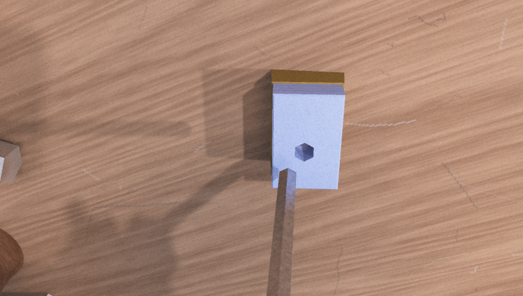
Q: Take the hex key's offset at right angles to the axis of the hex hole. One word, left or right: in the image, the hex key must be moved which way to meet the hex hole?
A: right
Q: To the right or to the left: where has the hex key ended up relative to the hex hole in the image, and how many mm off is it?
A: To the left, 4.2 mm
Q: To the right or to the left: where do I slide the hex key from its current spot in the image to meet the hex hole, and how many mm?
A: To the right, 4.2 mm
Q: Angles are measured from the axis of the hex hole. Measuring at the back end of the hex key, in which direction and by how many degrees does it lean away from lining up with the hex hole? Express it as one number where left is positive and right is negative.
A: +2°
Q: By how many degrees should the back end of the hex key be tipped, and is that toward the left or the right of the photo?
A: 2°, toward the right.
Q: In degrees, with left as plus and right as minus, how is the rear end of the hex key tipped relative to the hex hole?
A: +2°
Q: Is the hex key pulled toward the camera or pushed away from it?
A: pushed
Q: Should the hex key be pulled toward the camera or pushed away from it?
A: pulled
